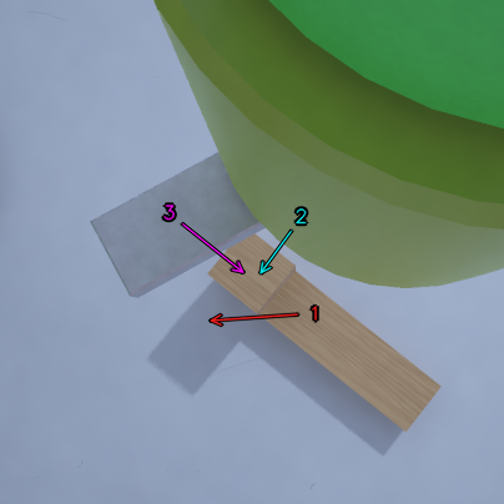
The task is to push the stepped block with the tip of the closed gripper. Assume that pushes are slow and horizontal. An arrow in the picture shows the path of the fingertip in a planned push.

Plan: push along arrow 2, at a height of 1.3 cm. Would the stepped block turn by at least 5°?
Yes
